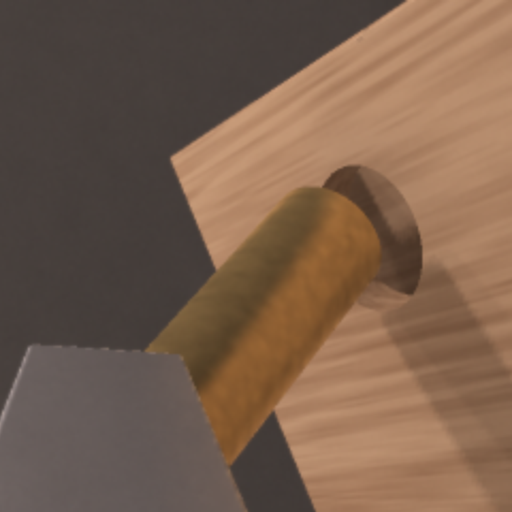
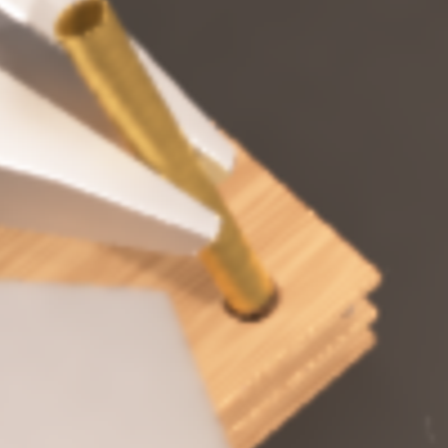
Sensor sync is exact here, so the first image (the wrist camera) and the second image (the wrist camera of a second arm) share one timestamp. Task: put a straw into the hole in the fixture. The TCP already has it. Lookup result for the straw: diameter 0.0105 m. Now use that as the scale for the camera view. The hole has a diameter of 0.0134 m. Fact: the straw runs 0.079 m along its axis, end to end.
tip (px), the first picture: (326, 240)
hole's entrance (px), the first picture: (366, 240)
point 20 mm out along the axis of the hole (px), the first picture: (192, 317)
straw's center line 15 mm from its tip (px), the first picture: (237, 347)
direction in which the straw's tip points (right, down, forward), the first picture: [0.50, -0.70, 0.51]
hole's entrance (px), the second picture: (250, 295)
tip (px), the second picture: (249, 291)
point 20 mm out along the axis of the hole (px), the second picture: (246, 248)
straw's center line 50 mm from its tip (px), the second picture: (153, 135)
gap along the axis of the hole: 5.2 mm
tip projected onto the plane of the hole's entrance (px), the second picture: (250, 303)
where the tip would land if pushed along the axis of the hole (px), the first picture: (368, 222)
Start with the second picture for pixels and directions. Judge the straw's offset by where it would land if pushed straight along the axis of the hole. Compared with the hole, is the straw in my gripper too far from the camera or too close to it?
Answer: It's too close to the camera.
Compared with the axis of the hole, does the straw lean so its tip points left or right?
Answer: right
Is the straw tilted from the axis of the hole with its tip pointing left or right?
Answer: right
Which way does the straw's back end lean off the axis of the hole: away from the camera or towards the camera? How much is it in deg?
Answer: away, 10 deg
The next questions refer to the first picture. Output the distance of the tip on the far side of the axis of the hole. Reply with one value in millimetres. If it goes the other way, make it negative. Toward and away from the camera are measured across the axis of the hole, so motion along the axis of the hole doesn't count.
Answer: -1.2
